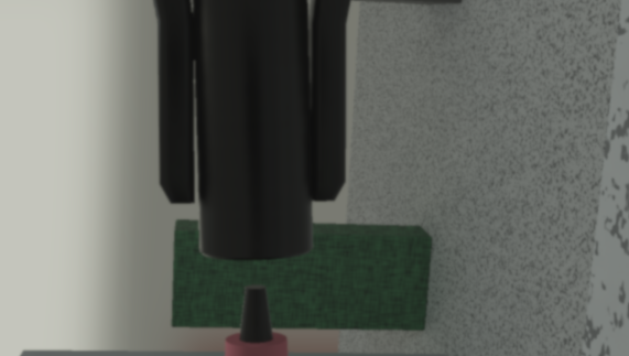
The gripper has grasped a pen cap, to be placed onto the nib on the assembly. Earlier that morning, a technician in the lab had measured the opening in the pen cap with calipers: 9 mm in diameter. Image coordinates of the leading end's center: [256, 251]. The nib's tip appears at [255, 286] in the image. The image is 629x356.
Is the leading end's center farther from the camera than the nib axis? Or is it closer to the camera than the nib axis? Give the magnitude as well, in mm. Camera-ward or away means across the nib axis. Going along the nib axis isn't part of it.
11.5 mm closer
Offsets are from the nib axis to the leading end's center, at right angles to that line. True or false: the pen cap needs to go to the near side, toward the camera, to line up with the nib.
False
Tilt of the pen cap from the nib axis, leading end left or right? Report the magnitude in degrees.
1° right
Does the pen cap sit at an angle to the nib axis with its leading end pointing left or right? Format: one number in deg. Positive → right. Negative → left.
1
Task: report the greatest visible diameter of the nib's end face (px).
21
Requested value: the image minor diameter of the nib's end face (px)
4
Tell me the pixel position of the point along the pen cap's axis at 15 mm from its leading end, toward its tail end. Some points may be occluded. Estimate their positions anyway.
[253, 104]
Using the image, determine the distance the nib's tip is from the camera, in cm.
10.2 cm
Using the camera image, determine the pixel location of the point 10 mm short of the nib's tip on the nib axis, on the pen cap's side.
[254, 201]
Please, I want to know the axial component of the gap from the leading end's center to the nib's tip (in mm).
6.0
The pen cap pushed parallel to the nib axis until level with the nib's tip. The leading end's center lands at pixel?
[257, 309]
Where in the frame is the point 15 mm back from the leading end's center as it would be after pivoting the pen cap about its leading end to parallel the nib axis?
[254, 104]
